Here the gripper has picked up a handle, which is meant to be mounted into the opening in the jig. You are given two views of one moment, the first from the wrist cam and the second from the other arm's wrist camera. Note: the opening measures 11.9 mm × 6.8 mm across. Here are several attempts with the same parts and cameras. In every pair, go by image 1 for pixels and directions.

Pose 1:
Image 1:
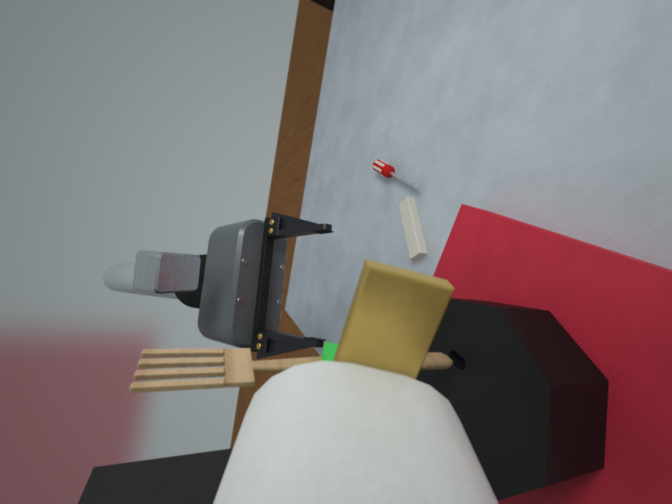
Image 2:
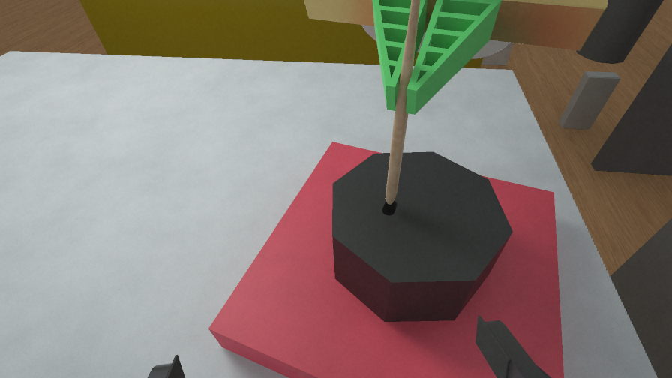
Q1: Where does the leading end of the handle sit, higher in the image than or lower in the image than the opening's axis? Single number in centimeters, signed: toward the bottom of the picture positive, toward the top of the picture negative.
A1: 0.00
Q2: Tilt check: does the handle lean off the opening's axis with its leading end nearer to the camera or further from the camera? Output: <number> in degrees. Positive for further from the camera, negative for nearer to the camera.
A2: 0
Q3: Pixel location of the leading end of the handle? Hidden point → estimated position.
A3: (448, 360)
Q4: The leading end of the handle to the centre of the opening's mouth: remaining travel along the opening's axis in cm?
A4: 0.56 cm

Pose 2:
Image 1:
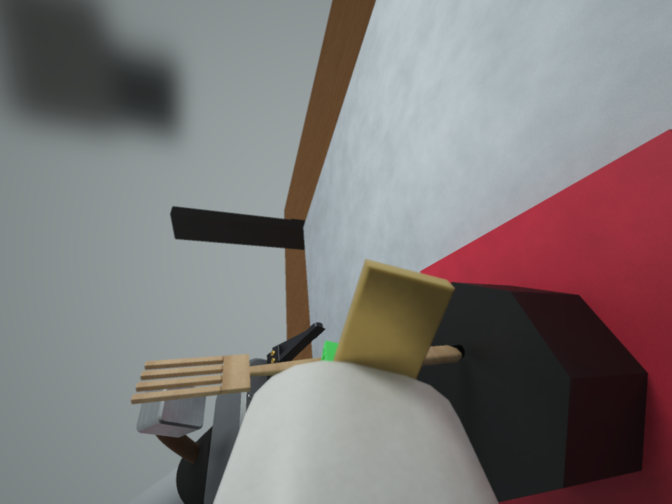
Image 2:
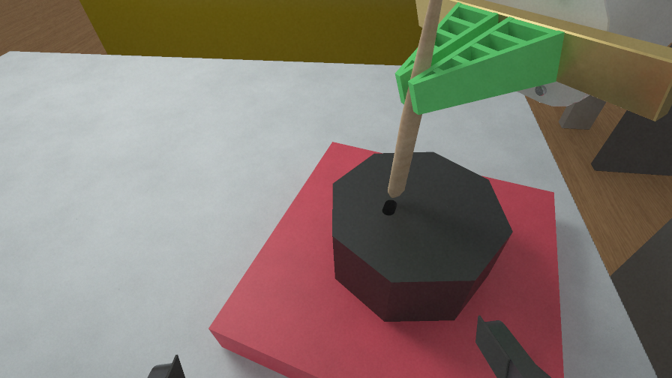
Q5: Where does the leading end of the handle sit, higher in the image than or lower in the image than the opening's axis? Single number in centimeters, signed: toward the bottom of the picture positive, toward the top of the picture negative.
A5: 0.06
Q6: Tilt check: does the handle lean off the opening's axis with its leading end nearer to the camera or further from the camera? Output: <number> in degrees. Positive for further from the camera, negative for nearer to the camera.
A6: 0
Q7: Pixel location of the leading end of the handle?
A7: (457, 353)
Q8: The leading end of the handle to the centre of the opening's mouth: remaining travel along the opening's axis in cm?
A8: 0.44 cm
